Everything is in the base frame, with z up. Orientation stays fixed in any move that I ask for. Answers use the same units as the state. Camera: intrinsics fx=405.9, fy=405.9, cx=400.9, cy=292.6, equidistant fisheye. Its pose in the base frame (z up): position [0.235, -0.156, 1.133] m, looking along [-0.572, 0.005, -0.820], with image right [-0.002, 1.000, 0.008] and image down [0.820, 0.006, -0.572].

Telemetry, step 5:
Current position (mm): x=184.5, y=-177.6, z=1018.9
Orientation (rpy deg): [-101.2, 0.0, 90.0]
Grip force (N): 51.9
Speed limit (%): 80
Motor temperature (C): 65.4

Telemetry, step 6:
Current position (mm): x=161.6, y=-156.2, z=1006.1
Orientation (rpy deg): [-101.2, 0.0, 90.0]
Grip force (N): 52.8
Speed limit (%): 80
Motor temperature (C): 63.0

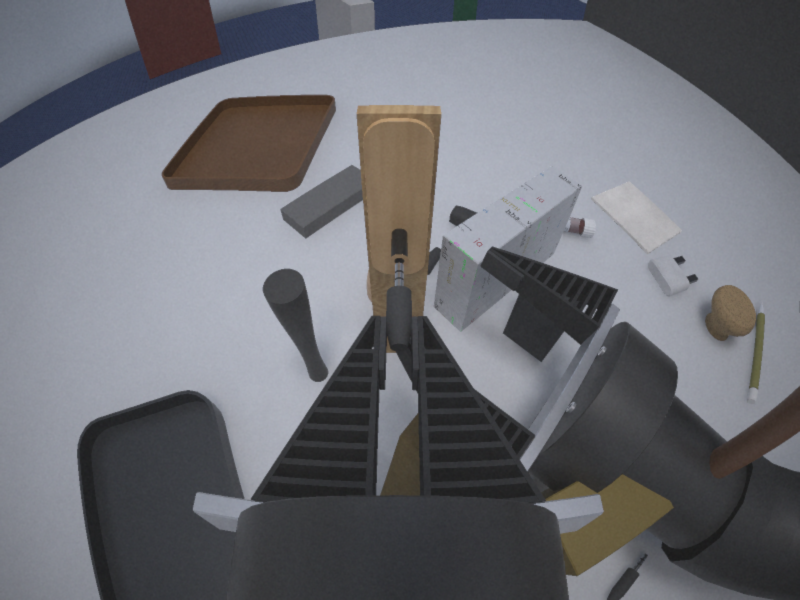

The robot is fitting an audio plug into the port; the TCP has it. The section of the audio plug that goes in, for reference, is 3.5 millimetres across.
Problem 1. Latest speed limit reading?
80%
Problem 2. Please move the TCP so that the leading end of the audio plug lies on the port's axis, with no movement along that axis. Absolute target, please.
x=161.6, y=-156.2, z=1006.2
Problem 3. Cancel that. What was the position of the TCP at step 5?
x=184.5, y=-177.6, z=1018.9
